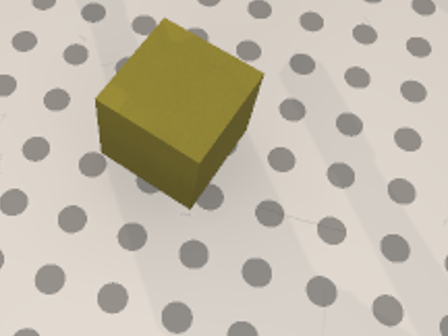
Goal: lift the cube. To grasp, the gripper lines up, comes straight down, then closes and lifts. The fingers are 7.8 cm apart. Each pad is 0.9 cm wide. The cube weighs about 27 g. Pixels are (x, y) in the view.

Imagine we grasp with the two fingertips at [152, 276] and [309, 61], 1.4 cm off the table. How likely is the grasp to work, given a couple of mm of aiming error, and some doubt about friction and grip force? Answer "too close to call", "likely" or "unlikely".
too close to call
